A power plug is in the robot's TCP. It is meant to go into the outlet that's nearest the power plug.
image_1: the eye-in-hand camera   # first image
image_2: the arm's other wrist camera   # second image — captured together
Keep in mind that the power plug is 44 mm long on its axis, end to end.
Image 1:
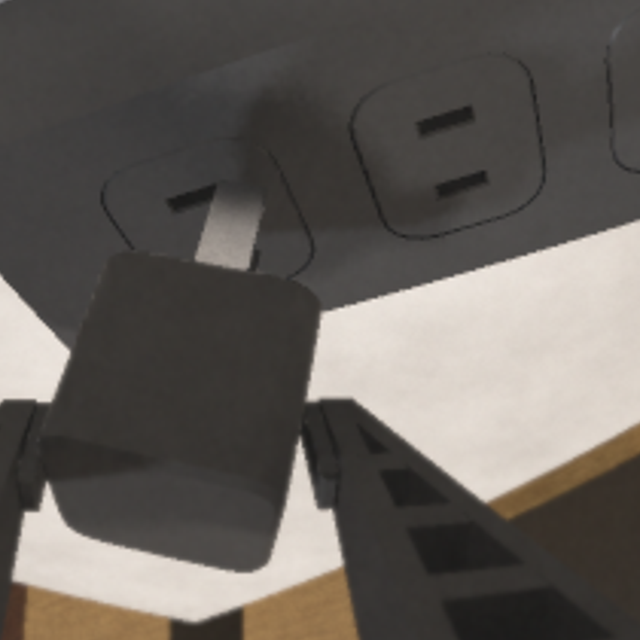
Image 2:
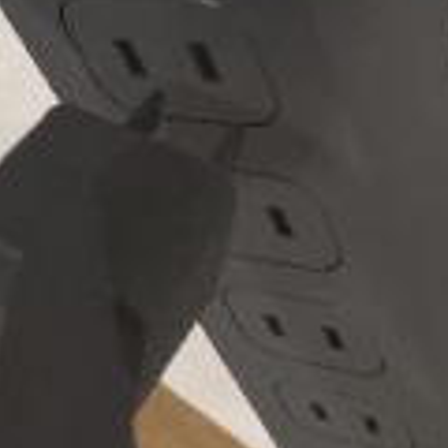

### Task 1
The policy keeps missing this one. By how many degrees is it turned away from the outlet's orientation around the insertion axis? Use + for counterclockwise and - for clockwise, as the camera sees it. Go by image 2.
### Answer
-23°
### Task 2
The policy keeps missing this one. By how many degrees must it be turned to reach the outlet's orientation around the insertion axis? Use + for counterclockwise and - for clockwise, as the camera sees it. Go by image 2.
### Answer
23°
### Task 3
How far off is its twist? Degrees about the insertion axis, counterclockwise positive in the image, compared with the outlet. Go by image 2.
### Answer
-23
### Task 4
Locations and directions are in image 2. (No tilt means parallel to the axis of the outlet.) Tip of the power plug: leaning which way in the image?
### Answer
Right
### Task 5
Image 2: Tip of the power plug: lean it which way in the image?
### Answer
Left
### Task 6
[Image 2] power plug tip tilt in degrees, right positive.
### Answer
6
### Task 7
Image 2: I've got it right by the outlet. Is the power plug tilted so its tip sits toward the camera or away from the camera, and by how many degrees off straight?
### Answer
Tip away from the camera, 13°
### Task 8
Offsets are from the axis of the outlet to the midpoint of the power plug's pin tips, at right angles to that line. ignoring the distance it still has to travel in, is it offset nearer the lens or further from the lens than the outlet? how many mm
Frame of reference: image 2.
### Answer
further from the lens, 1.1 mm
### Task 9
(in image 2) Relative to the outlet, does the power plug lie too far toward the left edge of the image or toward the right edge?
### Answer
It lies too far toward the right edge.
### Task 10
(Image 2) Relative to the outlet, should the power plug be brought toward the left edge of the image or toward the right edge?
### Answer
It should be brought toward the left edge.
